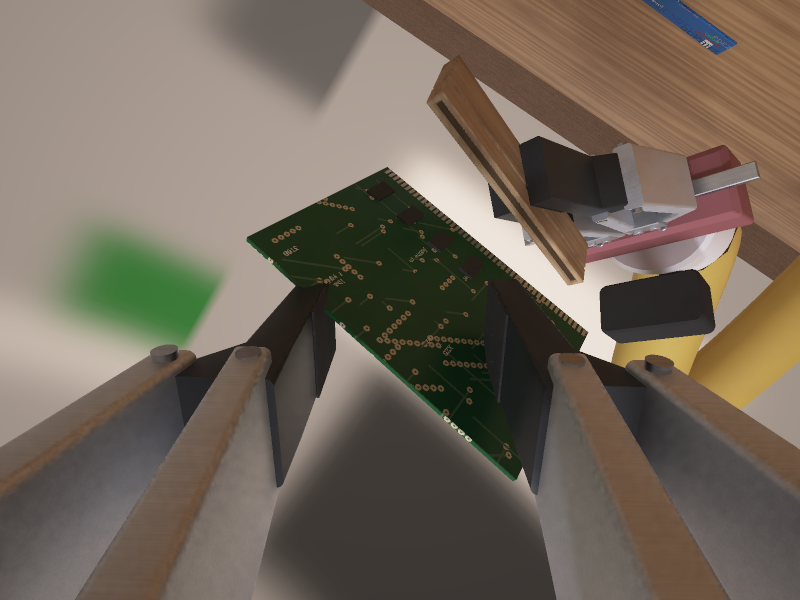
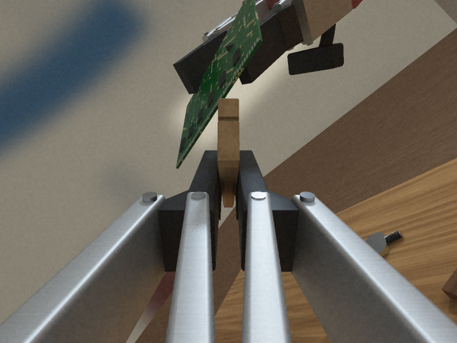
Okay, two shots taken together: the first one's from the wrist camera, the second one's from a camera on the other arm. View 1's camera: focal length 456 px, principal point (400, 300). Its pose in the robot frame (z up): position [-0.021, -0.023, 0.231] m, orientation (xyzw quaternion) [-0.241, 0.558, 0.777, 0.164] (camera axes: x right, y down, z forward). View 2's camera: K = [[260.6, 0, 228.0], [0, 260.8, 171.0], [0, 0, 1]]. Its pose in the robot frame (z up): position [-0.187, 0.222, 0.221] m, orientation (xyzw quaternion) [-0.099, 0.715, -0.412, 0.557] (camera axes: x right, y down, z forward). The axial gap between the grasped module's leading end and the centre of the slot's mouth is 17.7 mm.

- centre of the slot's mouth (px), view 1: (515, 205)
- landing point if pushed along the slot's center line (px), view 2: (209, 149)
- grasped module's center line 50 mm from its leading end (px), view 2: (213, 71)
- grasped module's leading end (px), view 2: (209, 118)
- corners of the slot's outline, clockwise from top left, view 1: (438, 109), (444, 106), (574, 278), (568, 279)
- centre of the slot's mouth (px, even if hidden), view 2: (228, 149)
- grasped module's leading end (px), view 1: (483, 247)
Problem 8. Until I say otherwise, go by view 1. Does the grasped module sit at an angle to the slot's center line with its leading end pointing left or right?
right
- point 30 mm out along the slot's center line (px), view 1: (500, 266)
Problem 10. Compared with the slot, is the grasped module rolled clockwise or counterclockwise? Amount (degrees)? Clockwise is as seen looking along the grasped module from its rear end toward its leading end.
counterclockwise, 30°
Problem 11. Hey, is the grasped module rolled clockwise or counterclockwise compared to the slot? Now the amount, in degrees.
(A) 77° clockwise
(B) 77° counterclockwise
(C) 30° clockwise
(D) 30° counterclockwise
D
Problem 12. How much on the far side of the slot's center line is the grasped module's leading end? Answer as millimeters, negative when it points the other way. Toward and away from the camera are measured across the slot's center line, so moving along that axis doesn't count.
7
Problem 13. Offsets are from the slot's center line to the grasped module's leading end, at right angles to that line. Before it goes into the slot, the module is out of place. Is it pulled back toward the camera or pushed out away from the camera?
Pushed out
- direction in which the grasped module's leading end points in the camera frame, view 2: [0.00, 0.76, -0.65]
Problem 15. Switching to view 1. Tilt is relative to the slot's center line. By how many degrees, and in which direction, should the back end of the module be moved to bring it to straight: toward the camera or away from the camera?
19°, away from the camera
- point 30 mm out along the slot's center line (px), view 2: (228, 98)
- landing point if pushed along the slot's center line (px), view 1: (492, 213)
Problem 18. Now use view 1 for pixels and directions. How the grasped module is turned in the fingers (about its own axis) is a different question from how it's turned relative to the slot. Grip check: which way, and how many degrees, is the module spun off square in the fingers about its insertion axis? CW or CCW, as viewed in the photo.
CW 27°
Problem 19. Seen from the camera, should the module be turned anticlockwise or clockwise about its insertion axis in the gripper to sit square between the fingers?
Anticlockwise
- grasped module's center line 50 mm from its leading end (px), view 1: (411, 316)
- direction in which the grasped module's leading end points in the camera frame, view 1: [0.54, -0.48, 0.69]
